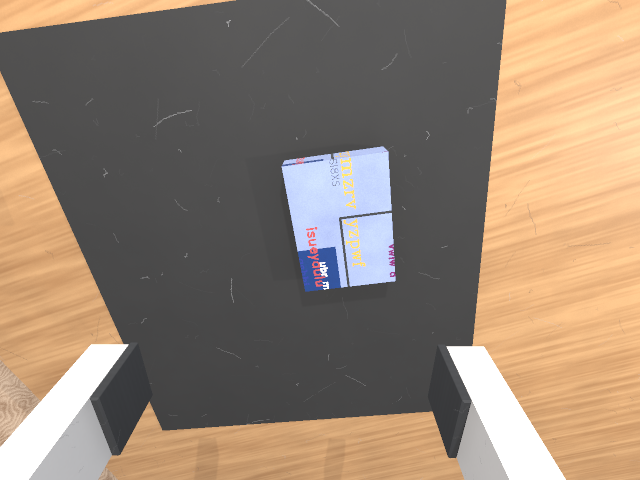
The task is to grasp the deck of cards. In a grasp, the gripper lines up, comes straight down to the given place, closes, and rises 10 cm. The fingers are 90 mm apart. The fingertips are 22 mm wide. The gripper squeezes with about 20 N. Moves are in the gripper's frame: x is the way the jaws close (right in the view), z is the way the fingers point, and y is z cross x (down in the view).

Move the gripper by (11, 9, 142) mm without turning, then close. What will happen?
A finger hits the deck of cards on the way in.

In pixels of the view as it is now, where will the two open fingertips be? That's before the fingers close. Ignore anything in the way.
(259, 225) and (386, 226)

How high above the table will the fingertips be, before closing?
12 mm

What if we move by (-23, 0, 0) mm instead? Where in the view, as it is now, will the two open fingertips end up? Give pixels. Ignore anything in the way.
(73, 368) and (358, 370)

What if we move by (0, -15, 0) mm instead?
(136, 332) and (438, 334)

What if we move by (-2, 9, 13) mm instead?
(164, 360) and (412, 361)

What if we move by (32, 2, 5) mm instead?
(252, 362) and (524, 363)

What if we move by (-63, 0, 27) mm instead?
(17, 315) and (249, 316)

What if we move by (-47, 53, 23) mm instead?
(90, 418) and (292, 419)

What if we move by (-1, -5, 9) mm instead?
(151, 338) and (422, 339)

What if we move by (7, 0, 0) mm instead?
(170, 369) and (455, 371)
